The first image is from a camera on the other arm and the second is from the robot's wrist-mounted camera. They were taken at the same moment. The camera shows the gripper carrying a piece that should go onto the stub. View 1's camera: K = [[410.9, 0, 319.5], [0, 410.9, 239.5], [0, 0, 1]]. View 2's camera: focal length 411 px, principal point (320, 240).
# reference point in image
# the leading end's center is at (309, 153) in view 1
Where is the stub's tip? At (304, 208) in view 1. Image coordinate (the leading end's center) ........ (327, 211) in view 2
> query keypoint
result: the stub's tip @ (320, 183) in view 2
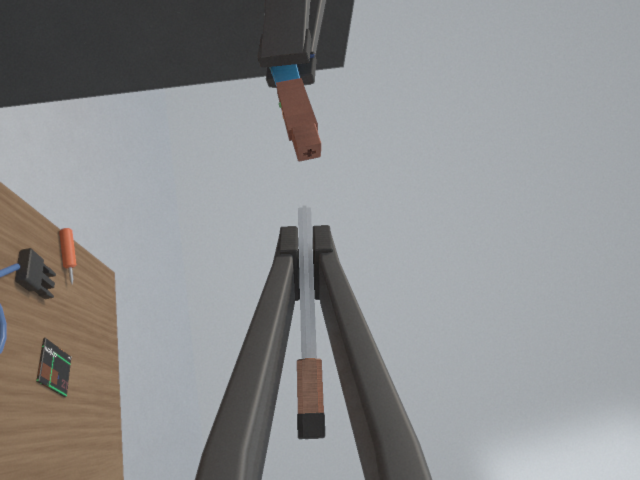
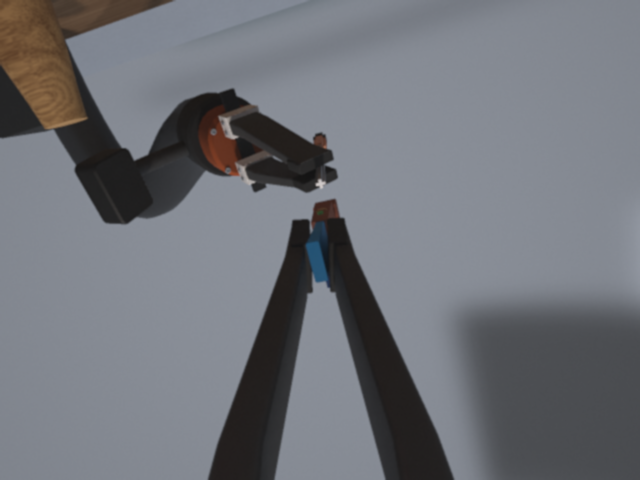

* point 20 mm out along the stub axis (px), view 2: (320, 198)
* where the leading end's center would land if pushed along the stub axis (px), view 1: (311, 211)
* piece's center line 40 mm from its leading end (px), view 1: (288, 85)
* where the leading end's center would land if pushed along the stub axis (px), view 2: (326, 187)
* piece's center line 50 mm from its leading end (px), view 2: (321, 243)
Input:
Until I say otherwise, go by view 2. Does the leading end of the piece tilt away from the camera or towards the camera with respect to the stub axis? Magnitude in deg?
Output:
away, 12°
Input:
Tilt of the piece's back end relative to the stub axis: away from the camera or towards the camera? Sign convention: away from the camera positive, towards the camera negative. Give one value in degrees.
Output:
-12
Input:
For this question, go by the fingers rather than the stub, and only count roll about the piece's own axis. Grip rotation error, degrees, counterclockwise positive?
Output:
+11°
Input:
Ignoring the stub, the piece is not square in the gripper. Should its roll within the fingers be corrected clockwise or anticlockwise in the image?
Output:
Clockwise
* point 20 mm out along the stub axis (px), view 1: (303, 167)
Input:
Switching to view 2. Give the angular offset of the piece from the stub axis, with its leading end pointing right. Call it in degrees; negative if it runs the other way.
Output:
+4
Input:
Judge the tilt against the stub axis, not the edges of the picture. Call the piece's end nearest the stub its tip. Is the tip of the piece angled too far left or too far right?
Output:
Too far right
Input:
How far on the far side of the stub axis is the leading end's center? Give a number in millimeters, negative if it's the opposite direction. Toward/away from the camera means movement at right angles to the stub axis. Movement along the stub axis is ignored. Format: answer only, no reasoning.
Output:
+2.5
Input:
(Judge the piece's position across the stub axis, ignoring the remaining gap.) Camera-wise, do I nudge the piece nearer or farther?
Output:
nearer
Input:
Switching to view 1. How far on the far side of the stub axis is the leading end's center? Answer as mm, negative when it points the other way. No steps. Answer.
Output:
+2.8
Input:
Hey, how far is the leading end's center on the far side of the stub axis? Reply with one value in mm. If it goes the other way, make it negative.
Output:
+2.8
